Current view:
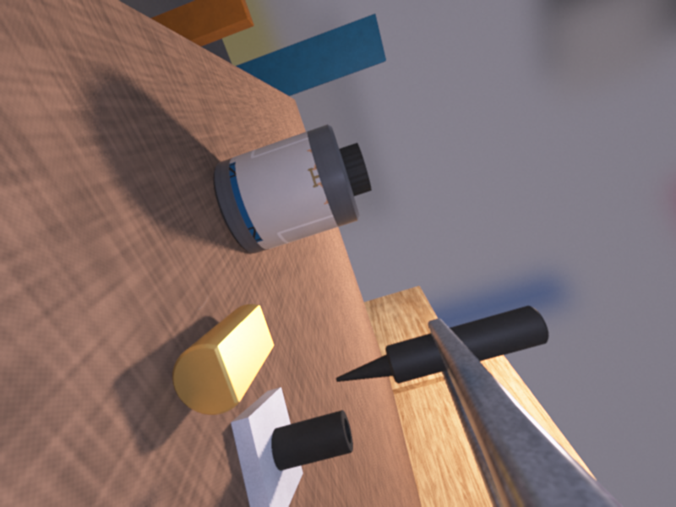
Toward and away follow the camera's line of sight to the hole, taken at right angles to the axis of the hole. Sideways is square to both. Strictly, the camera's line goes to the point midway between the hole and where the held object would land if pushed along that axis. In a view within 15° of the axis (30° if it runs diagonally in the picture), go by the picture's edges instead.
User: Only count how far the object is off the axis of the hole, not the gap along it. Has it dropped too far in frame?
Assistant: No
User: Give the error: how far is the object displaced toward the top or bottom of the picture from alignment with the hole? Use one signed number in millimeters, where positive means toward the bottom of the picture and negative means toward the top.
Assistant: -20 mm
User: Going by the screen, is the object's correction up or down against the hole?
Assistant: The correction is down on the screen.
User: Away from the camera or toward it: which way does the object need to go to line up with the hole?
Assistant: away
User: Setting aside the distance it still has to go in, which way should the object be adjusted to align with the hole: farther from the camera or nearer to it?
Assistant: Farther
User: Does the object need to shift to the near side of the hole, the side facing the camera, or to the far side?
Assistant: far
